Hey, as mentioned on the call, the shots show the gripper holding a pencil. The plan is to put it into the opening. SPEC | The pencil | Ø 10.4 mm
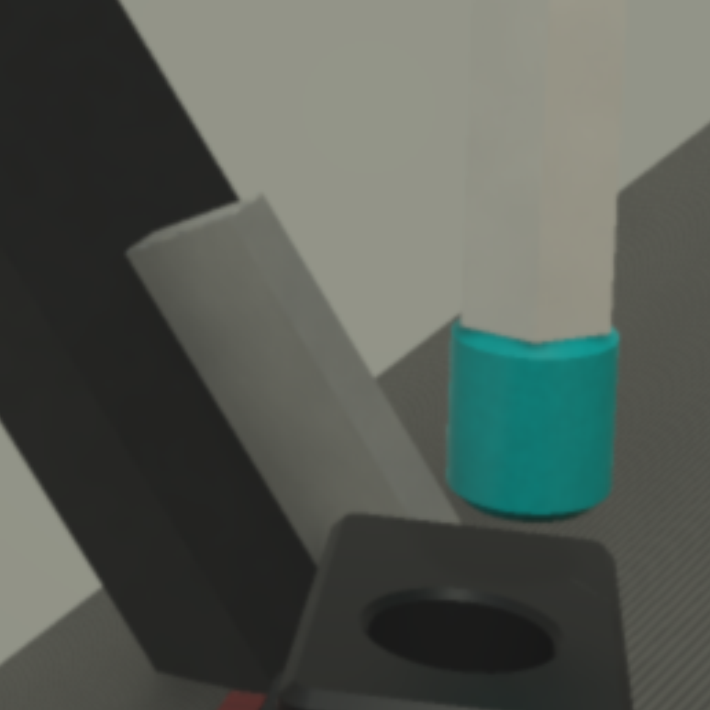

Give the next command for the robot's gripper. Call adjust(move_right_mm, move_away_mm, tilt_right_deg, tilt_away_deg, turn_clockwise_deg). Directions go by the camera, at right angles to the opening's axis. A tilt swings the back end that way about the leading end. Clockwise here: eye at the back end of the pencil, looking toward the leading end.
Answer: adjust(-3.2, -7.3, 3, 4, 0)
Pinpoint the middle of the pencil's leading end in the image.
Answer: [528, 495]
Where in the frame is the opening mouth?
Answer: [462, 628]
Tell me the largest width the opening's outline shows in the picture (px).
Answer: 187
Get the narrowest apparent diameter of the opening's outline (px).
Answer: 75
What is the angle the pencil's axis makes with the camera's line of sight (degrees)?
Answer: 68
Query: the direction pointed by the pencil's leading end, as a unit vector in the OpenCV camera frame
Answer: [-0.02, 0.98, 0.18]
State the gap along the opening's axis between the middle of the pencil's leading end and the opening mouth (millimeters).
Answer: 6.1
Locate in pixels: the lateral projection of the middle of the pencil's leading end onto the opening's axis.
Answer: [471, 529]
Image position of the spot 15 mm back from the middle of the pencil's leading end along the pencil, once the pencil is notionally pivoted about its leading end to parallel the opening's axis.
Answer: [551, 263]
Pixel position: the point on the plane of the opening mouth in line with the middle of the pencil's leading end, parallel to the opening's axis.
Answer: [518, 588]
